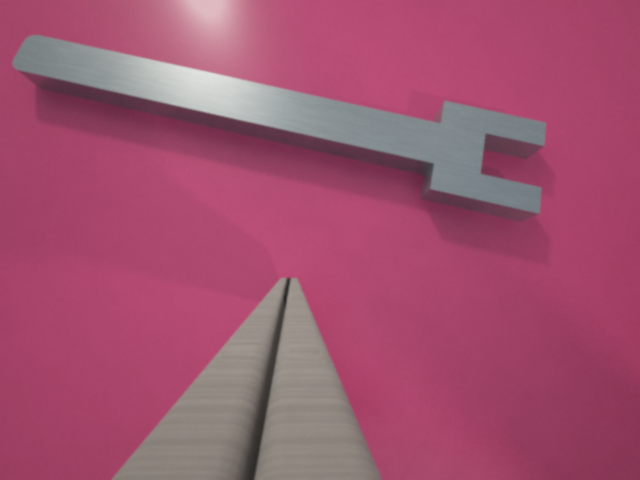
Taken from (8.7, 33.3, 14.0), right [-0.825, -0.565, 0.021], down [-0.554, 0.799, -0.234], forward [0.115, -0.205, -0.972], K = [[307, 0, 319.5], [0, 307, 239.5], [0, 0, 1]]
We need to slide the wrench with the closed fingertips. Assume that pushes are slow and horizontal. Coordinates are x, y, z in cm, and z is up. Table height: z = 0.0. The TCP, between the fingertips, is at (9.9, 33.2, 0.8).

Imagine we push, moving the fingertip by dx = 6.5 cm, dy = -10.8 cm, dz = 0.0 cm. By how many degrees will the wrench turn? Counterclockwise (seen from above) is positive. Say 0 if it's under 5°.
21
